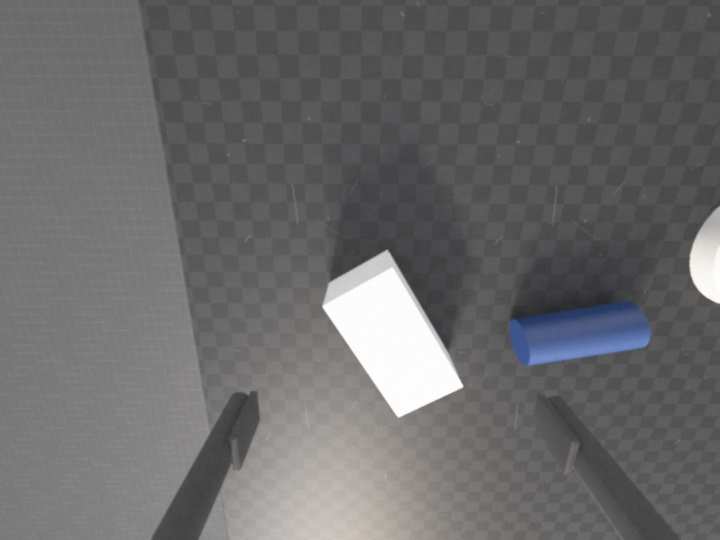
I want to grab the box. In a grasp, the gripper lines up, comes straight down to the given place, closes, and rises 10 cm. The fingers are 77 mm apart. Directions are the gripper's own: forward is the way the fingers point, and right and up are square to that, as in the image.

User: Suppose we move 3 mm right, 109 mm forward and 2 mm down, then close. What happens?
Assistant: The fingers miss it, and close on air.

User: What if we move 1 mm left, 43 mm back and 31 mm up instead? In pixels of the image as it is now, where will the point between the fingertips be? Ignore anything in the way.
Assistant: (426, 440)

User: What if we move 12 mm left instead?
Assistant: (353, 406)

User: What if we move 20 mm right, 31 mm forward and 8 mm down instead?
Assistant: (440, 368)
